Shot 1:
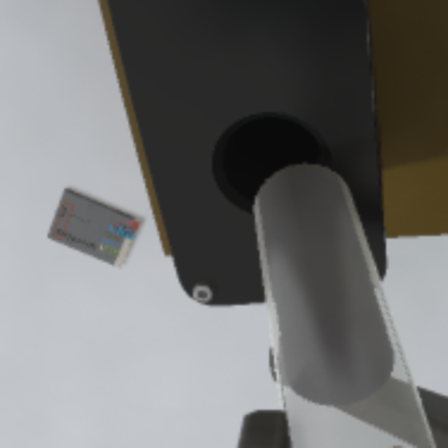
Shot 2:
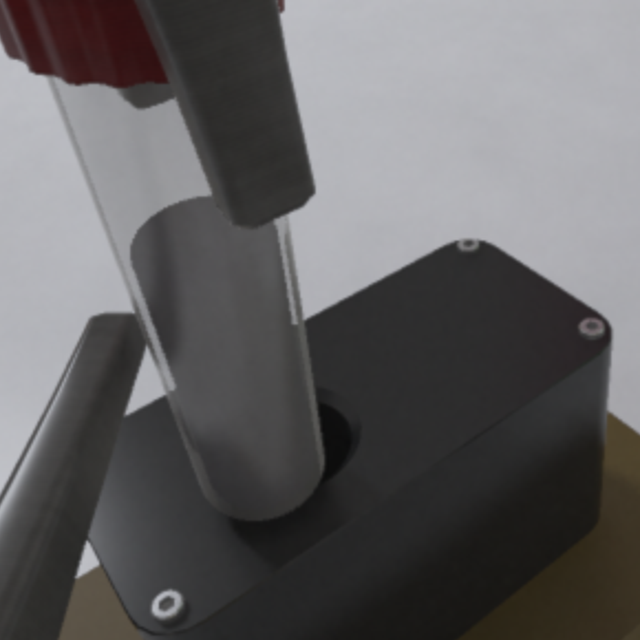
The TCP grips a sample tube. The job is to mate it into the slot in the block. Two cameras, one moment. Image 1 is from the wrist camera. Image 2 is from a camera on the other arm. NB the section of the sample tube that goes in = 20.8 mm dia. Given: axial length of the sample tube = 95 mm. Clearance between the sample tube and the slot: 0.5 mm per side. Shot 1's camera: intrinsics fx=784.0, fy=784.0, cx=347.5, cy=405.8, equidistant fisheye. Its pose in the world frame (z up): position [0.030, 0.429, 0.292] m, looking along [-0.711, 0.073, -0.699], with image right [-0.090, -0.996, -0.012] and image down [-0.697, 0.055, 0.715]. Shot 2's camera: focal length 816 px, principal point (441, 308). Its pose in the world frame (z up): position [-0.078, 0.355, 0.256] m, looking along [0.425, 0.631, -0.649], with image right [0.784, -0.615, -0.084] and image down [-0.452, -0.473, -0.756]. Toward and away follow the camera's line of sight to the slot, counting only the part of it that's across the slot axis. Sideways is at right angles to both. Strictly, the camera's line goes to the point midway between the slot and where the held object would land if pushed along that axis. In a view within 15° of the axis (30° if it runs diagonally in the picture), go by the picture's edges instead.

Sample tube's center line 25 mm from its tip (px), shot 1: (318, 270)

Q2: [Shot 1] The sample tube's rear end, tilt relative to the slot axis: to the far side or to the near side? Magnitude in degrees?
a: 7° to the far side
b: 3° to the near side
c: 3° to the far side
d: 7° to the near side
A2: b

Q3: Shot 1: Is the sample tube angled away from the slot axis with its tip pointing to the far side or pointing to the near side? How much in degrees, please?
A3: 3° to the far side

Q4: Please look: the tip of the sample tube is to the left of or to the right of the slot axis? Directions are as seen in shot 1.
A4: Right
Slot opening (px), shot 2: (290, 437)
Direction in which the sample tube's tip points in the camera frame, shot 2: [-0.03, 0.66, 0.75]
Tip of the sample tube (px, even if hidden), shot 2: (263, 467)
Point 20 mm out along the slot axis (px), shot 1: (262, 216)
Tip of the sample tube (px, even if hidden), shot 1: (302, 205)

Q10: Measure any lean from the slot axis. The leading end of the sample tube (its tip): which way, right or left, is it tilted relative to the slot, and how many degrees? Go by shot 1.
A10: Left, 10°

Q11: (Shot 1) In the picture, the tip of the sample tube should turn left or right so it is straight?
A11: right

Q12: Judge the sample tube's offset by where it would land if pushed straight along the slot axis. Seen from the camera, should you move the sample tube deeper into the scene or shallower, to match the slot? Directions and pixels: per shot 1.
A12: Shallower

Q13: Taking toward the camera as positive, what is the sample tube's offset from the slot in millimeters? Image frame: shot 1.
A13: -6.1 mm
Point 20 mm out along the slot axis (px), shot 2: (266, 358)
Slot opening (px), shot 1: (272, 167)
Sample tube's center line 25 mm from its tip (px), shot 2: (240, 378)
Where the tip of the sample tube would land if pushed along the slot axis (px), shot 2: (267, 480)
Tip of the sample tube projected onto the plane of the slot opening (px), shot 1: (303, 196)
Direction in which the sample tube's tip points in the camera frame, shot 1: [-0.16, -0.69, 0.71]

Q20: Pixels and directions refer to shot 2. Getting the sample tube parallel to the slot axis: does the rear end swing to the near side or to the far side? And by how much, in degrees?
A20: 10° to the far side

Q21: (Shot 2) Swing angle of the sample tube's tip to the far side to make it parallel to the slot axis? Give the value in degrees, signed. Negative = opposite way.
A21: -10
